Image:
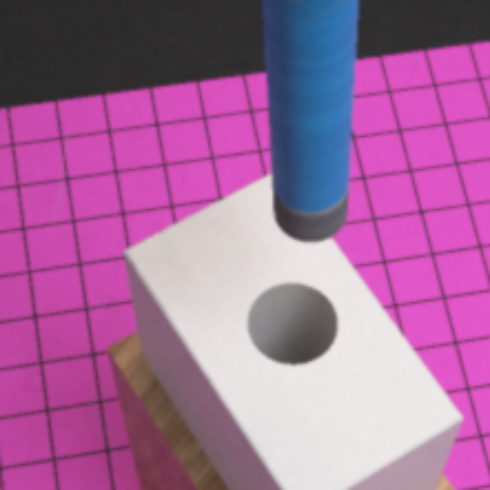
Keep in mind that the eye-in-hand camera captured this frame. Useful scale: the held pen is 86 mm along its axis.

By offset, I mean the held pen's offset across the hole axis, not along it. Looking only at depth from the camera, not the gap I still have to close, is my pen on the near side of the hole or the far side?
It's on the near side.
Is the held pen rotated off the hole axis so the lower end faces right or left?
Right
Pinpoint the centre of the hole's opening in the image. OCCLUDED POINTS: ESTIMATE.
(292, 323)
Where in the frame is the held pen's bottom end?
(310, 214)
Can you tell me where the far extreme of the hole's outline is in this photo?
(295, 282)
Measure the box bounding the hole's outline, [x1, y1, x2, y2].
[247, 282, 338, 365]
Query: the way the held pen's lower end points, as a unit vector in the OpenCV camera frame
[-0.01, 0.39, 0.92]
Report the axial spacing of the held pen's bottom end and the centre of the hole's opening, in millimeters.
37.6
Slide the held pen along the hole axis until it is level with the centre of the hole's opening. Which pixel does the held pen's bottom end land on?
(300, 340)
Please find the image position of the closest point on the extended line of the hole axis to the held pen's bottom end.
(301, 193)
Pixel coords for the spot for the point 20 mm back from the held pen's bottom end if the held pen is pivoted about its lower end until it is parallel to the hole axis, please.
(317, 123)
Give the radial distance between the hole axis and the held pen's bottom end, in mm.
3.1
